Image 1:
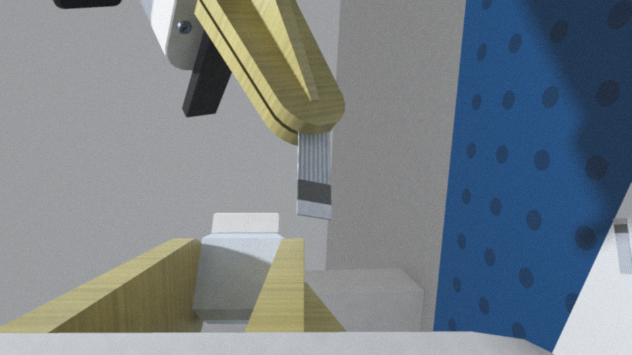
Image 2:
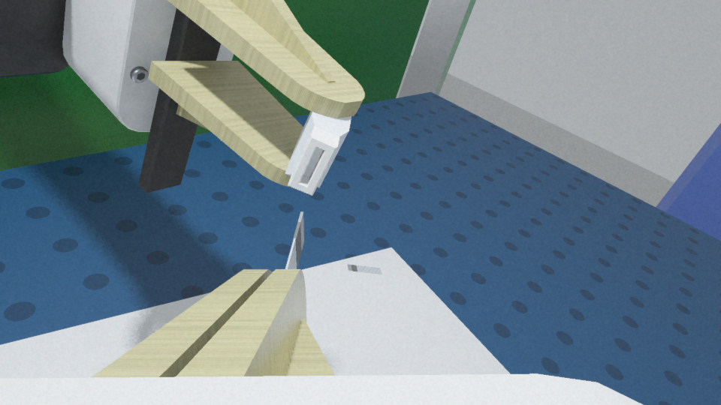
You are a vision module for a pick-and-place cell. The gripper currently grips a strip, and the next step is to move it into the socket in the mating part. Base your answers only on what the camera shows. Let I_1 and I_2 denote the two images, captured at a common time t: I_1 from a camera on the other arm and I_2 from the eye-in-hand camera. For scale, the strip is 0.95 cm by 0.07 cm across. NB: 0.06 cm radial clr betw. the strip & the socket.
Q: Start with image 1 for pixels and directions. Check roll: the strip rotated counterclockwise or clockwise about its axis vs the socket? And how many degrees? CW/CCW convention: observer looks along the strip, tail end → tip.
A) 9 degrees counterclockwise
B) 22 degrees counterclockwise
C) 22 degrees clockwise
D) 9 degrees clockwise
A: B
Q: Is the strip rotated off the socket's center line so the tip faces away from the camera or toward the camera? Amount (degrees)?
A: 0 degrees
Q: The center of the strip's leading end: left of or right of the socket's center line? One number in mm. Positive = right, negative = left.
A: +16.3
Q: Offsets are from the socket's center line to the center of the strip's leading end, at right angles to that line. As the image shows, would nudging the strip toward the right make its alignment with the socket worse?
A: Yes
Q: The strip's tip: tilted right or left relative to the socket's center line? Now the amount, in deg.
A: 0 degrees
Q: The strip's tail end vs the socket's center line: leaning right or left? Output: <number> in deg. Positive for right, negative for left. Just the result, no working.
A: 0
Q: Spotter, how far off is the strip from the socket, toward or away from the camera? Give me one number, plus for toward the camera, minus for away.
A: -2.9 mm
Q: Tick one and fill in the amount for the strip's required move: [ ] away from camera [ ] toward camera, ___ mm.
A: Toward camera, 2.9 mm
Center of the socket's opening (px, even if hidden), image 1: [248, 217]
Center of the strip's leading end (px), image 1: [314, 217]
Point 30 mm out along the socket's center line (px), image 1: [256, 117]
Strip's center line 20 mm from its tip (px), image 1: [314, 150]
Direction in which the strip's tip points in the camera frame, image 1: [0.00, 0.88, -0.48]
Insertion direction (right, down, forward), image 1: [0.00, 0.88, -0.48]
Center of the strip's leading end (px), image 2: [302, 226]
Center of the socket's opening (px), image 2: [311, 167]
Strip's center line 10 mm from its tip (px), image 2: [295, 253]
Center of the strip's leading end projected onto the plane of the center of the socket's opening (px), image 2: [303, 222]
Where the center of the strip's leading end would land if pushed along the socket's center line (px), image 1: [314, 224]
